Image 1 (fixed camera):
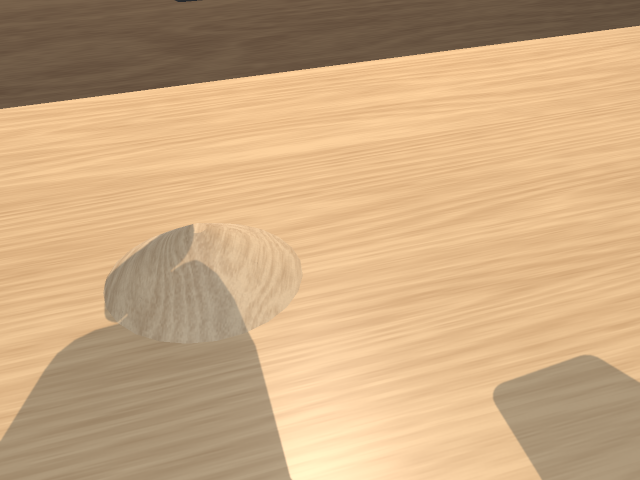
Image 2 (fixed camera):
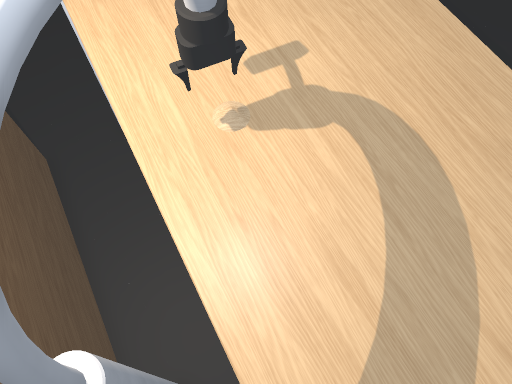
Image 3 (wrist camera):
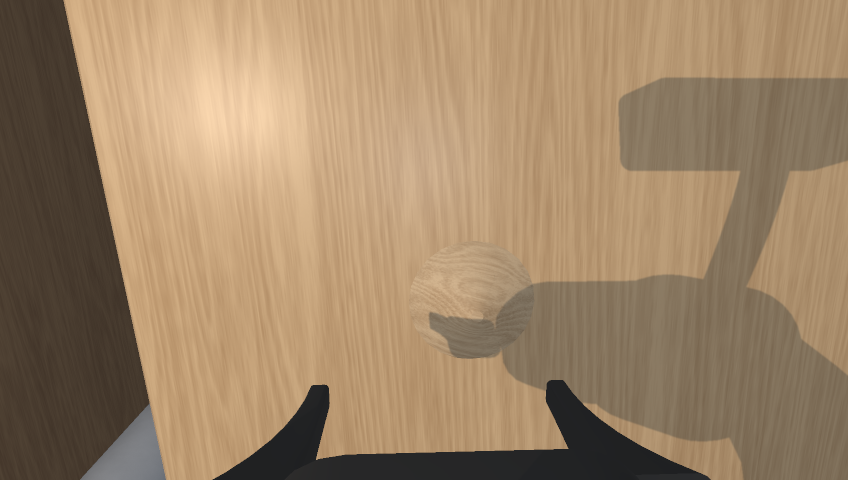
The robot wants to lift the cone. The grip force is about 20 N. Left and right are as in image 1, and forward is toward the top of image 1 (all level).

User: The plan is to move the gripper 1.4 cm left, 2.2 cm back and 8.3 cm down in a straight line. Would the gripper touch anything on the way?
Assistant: No
